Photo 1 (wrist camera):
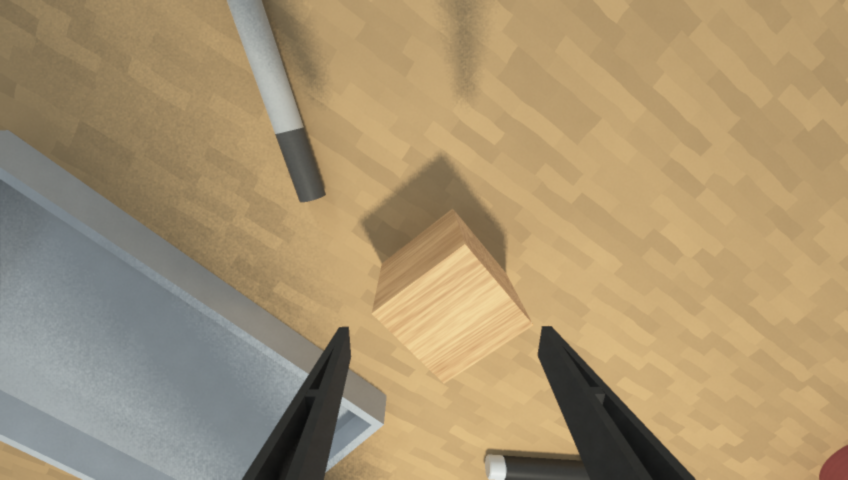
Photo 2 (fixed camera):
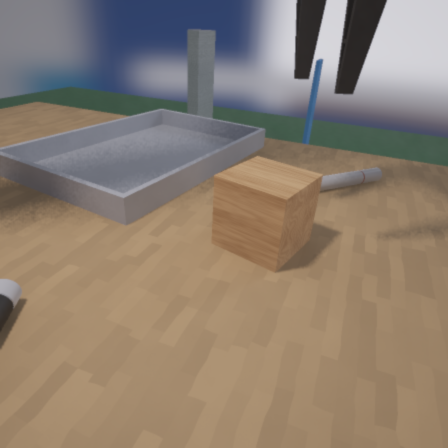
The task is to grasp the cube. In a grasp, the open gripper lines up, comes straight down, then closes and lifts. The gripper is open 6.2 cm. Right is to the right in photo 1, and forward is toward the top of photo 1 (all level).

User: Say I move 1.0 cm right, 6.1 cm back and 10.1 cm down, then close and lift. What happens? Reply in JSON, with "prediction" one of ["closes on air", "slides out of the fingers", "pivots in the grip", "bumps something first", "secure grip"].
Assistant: {"prediction": "slides out of the fingers"}

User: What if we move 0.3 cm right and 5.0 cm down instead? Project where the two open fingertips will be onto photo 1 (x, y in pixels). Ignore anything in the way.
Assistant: (376, 272) and (511, 272)

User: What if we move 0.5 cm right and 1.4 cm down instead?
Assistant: (370, 316) and (540, 315)

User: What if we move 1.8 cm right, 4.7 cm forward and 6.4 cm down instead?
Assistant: (408, 163) and (546, 164)

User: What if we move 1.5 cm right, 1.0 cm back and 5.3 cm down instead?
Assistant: (402, 289) and (532, 289)

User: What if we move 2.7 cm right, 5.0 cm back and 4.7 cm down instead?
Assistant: (428, 364) and (551, 363)

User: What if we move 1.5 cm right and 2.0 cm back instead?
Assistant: (397, 390) and (574, 388)

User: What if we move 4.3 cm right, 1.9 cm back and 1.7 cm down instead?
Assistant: (470, 351) and (627, 350)
